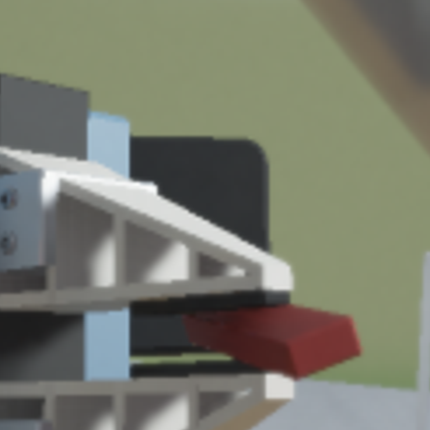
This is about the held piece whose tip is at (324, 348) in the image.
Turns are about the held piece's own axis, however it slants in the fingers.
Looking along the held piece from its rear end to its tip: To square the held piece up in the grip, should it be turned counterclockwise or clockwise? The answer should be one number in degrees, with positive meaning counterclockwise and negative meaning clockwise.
19
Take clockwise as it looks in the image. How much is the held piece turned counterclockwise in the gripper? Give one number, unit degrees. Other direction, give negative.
19
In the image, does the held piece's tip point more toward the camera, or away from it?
toward
